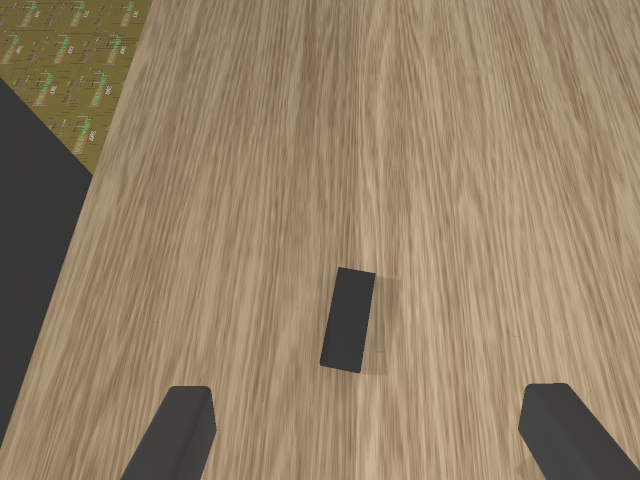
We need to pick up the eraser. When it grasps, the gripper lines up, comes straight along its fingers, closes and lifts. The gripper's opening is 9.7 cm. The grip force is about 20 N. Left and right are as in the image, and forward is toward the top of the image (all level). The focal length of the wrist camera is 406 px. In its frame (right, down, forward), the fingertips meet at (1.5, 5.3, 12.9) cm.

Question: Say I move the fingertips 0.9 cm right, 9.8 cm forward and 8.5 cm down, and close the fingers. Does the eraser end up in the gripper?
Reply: No

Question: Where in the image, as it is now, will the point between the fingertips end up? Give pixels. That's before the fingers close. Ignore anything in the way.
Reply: (363, 241)
